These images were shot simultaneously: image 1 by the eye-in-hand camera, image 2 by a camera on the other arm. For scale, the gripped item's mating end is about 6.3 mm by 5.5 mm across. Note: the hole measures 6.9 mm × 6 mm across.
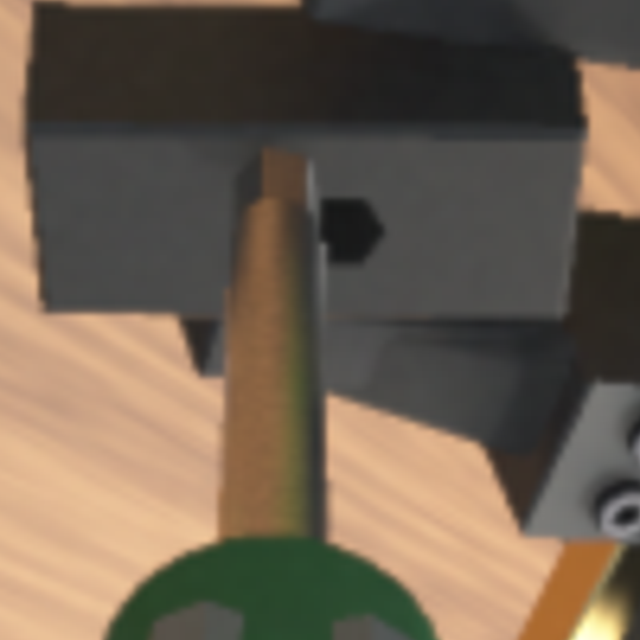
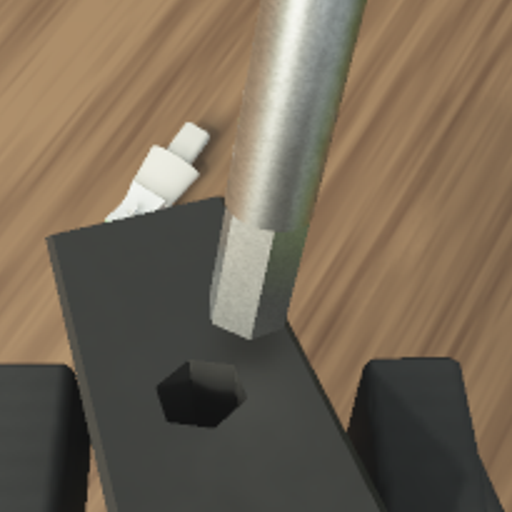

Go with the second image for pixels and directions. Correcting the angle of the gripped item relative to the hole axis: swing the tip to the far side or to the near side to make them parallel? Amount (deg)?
far side, 3°
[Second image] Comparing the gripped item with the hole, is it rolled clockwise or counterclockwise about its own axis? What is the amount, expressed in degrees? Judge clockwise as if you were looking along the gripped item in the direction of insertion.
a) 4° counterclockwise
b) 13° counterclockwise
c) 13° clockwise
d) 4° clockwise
c
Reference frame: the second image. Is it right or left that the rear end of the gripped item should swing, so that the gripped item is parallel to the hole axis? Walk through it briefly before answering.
Tip at (245, 315)
20 mm back along its center line: (297, 74)
If it were straight, that would be at (227, 82)
The difference has a component of 72.2 px right
At about 15.92 px/mm, that's 72.2 / 15.92 = 4.5 mm
Its rear end leans asin(4.5 / 20) = 13° that way, so its tip points left
Answer: left
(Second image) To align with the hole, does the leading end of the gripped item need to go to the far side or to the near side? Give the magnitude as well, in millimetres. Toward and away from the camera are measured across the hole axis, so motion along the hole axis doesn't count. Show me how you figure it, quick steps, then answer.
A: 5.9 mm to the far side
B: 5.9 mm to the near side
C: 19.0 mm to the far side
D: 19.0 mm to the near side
The second image: tip at (245, 315), hole at (201, 392)
The first image: tip at (276, 186), hole at (341, 231)
Let g be the gap along the axis, d the offset away from the second image's camera, and s the offset to the right in the second image
s ≈ 3.8 mm
In the second image it looks 5.2 mm out along the axis: 0.66 g + 0.75 d - 0.03 s = 5.2
In the first image it looks -4.6 mm across the axis (right is positive): -0.96 d + 0.27 s = -4.6
Solving: g = 1.4 mm, d = 5.9 mm
Answer: B
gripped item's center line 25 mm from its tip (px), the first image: (275, 338)
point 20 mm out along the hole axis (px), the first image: (347, 410)
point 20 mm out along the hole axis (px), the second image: (170, 161)
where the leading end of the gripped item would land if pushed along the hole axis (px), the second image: (246, 330)
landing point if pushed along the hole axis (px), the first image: (276, 173)
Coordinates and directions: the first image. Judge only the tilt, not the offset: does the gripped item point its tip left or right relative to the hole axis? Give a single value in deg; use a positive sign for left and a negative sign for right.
0
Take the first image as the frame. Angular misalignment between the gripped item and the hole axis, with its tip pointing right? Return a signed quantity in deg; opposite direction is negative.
0
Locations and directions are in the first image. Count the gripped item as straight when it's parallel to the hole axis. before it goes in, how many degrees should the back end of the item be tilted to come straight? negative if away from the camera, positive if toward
-14°
